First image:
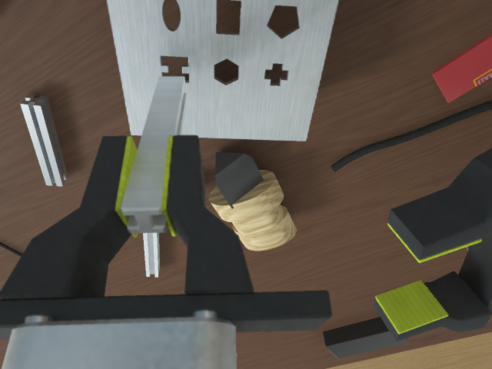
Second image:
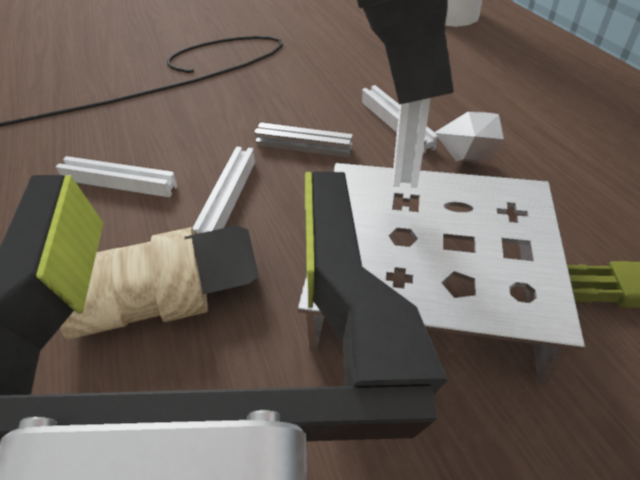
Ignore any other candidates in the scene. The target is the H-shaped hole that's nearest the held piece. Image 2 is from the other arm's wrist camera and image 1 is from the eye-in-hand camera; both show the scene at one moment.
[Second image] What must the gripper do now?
Roll the held piece 4° clockwise, as seen from its back end. Shift the held piece 1.6 mm right and 0.5 mm away from the camera. Then push it straight in.

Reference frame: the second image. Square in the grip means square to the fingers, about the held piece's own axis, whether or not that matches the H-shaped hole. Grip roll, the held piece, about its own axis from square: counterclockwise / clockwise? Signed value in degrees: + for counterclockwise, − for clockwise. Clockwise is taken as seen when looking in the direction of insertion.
0

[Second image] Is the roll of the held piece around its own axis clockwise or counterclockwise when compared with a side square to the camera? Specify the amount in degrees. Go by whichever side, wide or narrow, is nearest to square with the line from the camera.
counterclockwise, 4°
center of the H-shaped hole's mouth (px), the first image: [175, 69]
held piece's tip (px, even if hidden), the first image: [173, 87]
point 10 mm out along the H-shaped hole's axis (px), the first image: [172, 81]
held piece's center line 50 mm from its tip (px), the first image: [155, 168]
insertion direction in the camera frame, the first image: [-0.04, -0.69, 0.72]
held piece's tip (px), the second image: [405, 181]
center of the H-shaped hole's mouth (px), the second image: [406, 202]
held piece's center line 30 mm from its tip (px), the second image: [412, 119]
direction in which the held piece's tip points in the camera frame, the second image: [0.03, 0.69, 0.72]
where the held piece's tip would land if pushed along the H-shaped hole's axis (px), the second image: [402, 202]
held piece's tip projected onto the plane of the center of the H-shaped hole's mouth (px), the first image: [176, 73]

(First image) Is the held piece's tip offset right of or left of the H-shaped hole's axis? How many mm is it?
right, 0.9 mm

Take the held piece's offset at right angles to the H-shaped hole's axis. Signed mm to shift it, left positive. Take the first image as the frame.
0.9 mm
